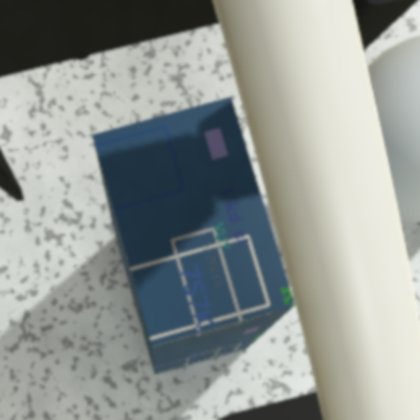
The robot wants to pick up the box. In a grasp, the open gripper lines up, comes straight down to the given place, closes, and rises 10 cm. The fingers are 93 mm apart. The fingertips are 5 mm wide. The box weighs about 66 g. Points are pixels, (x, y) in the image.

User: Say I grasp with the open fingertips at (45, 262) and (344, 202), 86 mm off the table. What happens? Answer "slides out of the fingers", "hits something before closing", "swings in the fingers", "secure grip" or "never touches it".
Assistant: secure grip
